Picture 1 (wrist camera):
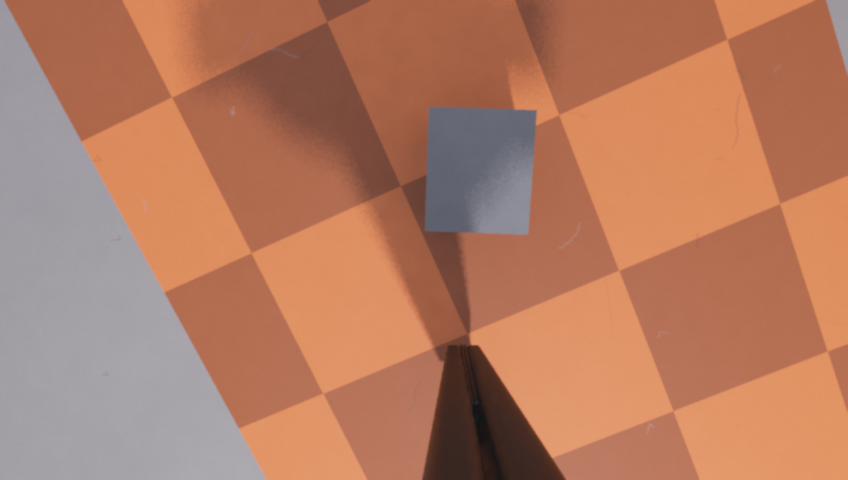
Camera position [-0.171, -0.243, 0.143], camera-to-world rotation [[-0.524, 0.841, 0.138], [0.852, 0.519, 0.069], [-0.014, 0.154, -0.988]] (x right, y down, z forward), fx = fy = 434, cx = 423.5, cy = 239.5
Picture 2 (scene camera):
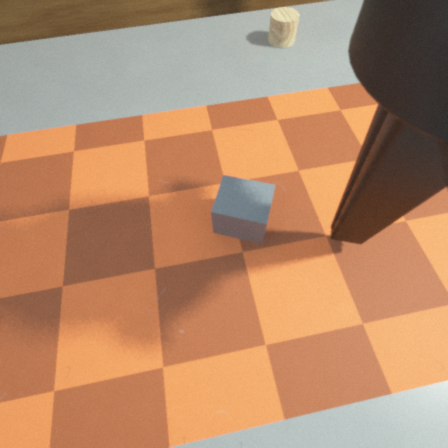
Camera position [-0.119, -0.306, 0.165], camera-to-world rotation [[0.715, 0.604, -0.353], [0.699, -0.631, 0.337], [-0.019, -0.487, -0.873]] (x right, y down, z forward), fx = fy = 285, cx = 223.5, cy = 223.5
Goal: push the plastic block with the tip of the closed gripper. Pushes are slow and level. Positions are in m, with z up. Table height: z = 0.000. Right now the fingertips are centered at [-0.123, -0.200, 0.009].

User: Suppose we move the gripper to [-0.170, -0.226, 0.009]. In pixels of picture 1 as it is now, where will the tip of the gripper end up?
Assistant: [474, 204]

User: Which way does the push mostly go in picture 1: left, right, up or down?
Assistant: up

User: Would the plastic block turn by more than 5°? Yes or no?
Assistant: No
